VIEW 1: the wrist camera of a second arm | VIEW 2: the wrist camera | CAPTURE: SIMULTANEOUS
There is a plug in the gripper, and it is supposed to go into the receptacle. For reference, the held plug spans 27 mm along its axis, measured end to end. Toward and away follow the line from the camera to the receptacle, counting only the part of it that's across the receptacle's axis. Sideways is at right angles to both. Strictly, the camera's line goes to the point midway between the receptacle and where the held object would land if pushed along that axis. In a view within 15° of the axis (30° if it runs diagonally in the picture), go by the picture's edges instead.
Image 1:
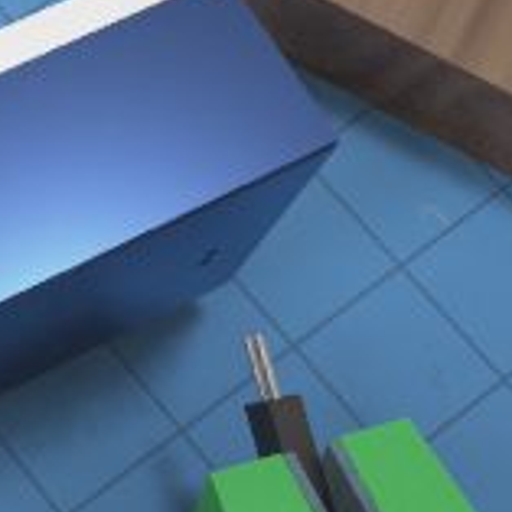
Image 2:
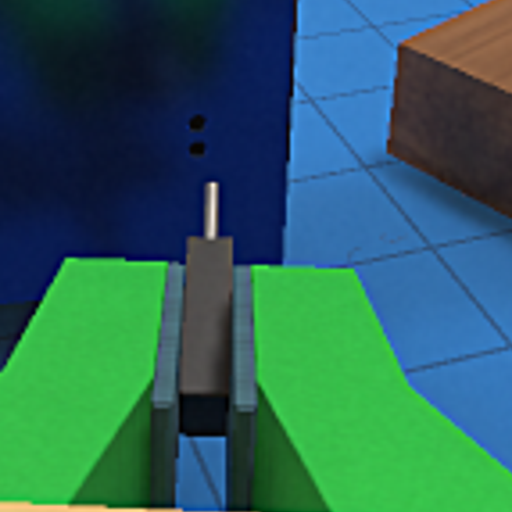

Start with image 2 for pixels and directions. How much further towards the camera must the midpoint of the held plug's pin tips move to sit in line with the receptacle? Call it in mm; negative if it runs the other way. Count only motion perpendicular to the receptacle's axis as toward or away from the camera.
0.3
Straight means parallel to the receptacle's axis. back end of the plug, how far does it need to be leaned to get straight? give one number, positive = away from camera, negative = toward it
-12°
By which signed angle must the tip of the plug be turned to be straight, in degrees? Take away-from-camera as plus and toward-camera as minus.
+12°
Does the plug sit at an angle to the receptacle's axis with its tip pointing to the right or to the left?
Right
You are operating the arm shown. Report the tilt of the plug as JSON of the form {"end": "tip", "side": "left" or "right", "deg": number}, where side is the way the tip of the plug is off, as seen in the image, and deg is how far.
{"end": "tip", "side": "right", "deg": 14}
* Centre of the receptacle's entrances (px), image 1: [207, 258]
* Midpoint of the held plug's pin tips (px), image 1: [252, 335]
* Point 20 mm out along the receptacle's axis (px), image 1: [290, 388]
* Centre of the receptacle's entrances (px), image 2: [197, 137]
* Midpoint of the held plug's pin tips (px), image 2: [211, 197]
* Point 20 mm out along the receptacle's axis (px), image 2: [229, 239]
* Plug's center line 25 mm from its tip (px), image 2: [204, 399]
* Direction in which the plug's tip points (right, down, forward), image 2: [0.06, -0.78, 0.62]
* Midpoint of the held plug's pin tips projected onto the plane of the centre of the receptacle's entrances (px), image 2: [194, 140]
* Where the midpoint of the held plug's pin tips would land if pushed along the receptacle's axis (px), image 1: [204, 260]
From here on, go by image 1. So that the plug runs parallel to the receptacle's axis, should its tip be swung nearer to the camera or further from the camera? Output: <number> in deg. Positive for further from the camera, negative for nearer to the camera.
9
